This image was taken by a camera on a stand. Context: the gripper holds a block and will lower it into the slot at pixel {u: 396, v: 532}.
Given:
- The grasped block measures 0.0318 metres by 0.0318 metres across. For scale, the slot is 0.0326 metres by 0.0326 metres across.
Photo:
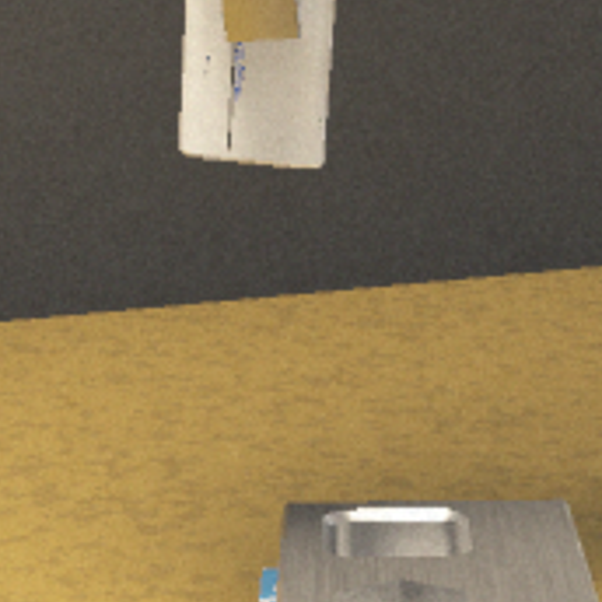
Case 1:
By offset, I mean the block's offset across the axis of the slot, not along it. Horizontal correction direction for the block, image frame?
right
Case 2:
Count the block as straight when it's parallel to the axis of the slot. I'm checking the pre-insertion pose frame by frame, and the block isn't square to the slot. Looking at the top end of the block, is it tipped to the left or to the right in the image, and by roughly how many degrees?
To the right, about 6°
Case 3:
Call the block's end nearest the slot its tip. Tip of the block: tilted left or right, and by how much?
Left by 6°
